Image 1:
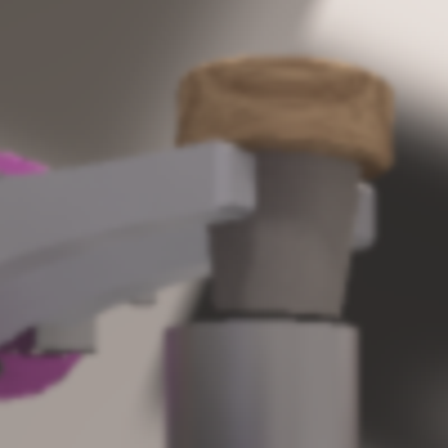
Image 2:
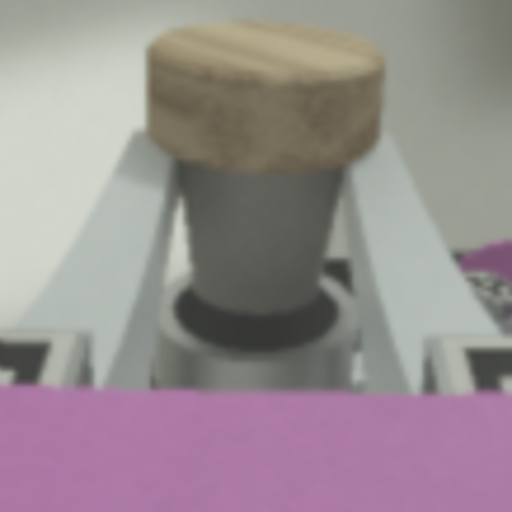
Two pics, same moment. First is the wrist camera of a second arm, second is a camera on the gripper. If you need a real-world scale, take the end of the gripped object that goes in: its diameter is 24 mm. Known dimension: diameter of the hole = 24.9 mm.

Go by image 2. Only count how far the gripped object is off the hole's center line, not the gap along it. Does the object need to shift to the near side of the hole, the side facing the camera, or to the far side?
near
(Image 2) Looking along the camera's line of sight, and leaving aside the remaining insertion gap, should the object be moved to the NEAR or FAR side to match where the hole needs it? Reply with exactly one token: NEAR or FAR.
NEAR
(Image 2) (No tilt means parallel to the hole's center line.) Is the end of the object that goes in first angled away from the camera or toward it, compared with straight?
toward
